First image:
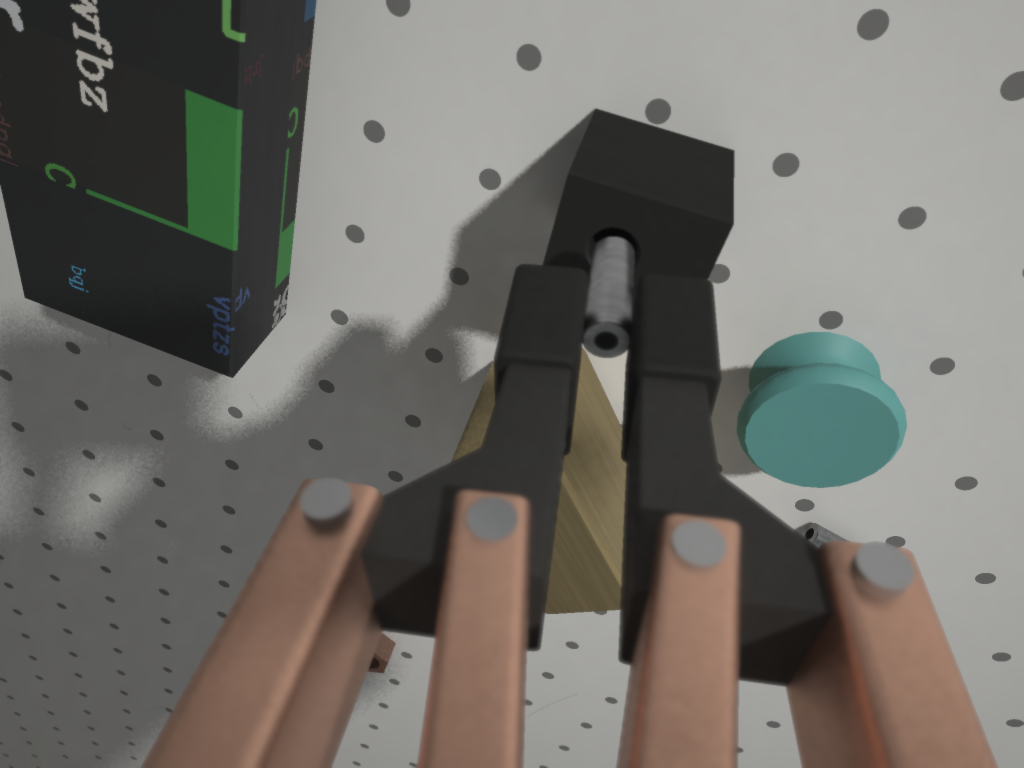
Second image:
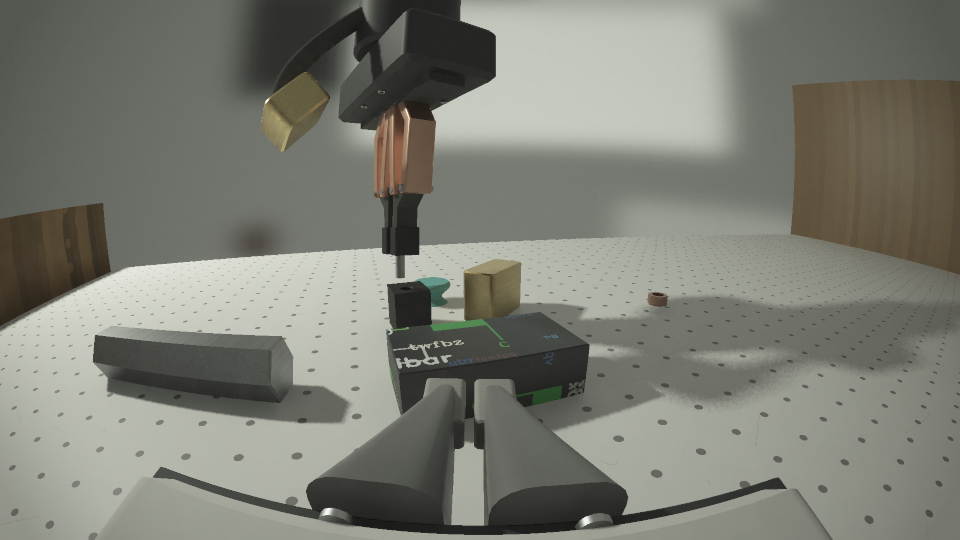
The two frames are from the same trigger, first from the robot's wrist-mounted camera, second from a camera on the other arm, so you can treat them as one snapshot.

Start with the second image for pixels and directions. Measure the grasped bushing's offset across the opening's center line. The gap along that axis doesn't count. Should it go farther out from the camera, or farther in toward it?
Farther out from the camera, 1 mm.
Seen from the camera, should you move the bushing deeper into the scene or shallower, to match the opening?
Deeper
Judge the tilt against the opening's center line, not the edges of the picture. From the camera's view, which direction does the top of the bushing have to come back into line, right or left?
Left
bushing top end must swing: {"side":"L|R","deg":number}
{"side":"L","deg":1.7}
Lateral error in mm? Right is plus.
-4 mm
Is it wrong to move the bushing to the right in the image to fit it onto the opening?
No
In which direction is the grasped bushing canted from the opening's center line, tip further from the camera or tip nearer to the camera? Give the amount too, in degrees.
6.2° nearer
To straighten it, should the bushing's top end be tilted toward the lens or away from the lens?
Toward the lens, 6.2 degrees.
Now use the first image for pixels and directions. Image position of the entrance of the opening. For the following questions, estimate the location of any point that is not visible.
(612,251)
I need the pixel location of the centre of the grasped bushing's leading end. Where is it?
(613,255)
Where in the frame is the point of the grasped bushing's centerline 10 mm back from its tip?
(610,295)
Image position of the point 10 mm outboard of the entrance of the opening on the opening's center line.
(604,284)
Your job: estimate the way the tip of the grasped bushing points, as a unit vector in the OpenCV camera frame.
[0.14, -0.69, 0.71]
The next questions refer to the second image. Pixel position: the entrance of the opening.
(406,288)
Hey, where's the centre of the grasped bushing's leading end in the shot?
(400,277)
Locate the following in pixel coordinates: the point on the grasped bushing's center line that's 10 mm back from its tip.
(400,262)
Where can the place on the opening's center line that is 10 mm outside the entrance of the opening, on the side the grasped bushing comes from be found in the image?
(406,273)
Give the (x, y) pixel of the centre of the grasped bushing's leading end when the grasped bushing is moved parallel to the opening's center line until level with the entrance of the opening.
(400,289)
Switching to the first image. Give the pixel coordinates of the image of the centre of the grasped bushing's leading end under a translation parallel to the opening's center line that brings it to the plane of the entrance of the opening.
(619,230)
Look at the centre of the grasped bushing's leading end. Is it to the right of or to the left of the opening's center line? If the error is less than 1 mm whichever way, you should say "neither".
neither
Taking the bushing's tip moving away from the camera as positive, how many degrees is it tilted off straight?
-3.4°
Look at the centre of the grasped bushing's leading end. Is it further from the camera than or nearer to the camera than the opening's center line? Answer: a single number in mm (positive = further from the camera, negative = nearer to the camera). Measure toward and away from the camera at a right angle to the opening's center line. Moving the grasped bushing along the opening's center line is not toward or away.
-4
